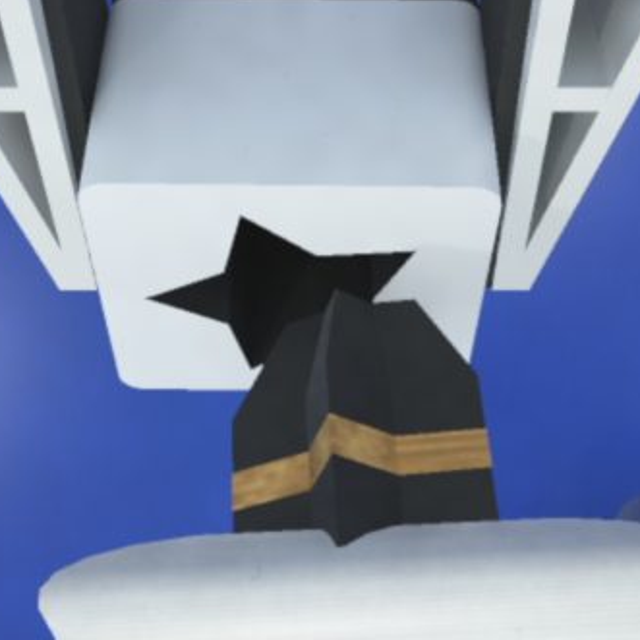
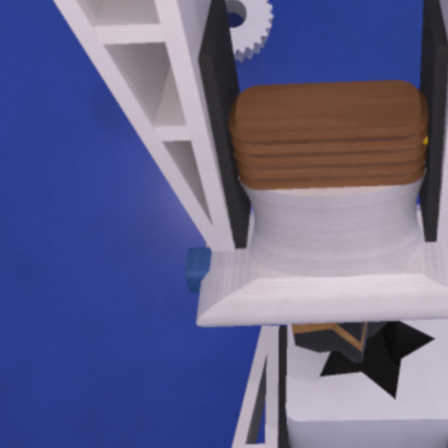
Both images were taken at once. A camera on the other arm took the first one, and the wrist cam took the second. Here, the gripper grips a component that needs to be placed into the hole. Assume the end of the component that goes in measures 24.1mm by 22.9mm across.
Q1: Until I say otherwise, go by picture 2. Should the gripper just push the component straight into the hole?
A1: Not yet. Tilt the component's tail end 4° right and 2° closer to the camera, pivoting on its leading end. Move the component 6.5 mm right and 1.1 mm farther from the camera. Then guide it straight in.
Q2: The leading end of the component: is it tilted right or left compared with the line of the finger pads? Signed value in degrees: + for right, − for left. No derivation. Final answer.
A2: 0
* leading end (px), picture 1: (355, 321)
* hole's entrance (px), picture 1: (291, 299)
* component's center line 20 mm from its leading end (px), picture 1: (371, 512)
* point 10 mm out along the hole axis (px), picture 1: (289, 385)
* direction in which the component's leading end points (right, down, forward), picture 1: [-0.06, -0.80, 0.59]
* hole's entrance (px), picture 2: (371, 339)
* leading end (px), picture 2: (343, 335)
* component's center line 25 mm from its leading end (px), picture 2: (339, 276)
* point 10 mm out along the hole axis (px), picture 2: (373, 319)
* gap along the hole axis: 2.7 mm
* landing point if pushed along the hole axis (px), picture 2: (343, 340)
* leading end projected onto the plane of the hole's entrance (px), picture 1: (355, 299)
